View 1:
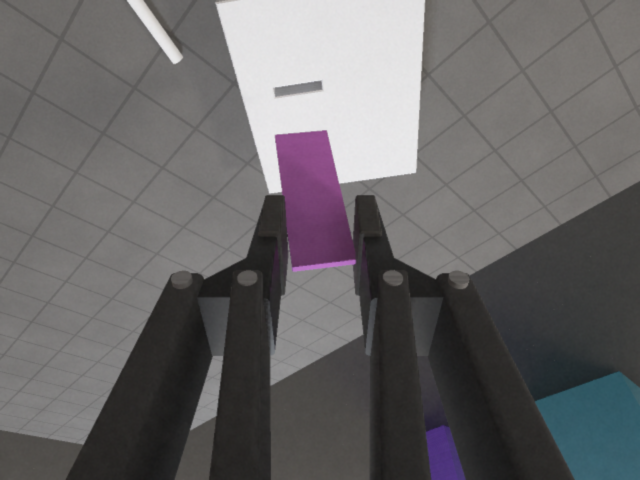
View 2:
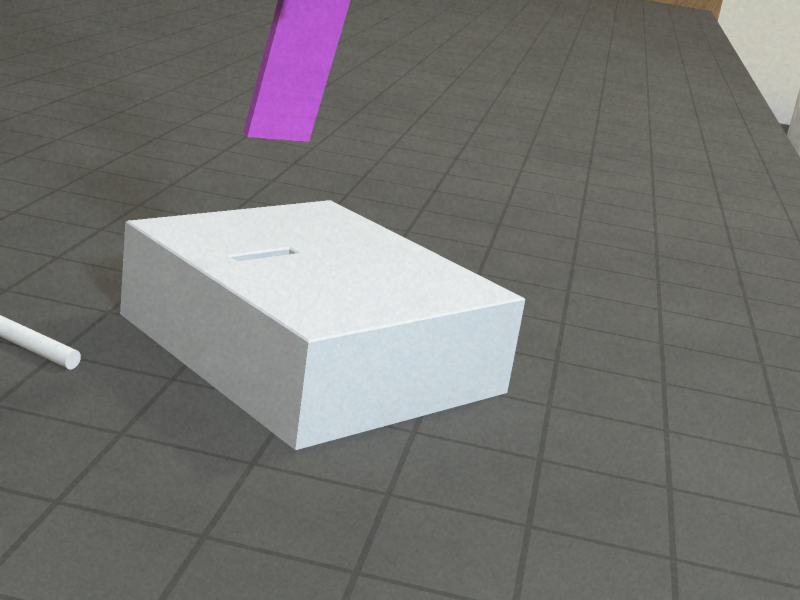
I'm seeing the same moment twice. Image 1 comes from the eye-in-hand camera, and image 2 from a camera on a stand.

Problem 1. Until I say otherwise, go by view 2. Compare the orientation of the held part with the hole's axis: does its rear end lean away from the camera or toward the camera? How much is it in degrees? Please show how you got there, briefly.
If it were straight, the held part would be seen about 76° from end-on
It's seen about 70° from end-on
Its rear end leans 76 - 70 = 6° toward the camera, so its tip points away from the camera
Answer: Toward, 6°
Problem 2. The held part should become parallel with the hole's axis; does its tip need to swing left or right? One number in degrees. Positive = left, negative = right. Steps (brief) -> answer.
Tip at (276, 137)
30 mm back along its center line: (305, 34)
If it were straight, that would be at (287, 28)
The difference has a component of 17.9 px right
At about 3.79 px/mm, that's 17.9 / 3.79 = 4.7 mm
Its rear end leans asin(4.7 / 30) = 9° that way, so its tip points left
Answer: -9
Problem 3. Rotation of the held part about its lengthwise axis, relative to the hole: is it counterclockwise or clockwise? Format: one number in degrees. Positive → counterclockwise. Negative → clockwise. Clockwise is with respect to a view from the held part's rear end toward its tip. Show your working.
Across its tip, its midline runs from (245, 135) to (306, 139)
Matched to the hole, that would run from (247, 137) to (304, 138)
So it's rolled about 7° clockwise
Answer: -7
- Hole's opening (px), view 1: (298, 89)
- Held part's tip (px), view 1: (300, 134)
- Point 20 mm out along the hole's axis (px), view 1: (299, 114)
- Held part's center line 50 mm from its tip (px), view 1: (321, 249)
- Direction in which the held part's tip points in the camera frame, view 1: [-0.15, -0.83, 0.54]
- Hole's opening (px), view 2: (264, 253)
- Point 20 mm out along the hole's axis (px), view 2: (271, 187)
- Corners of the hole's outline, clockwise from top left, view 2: (229, 255), (289, 247), (298, 252), (237, 260)
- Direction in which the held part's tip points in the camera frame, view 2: [-0.30, 0.85, 0.44]
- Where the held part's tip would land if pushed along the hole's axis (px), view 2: (264, 253)
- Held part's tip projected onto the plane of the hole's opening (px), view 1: (297, 89)
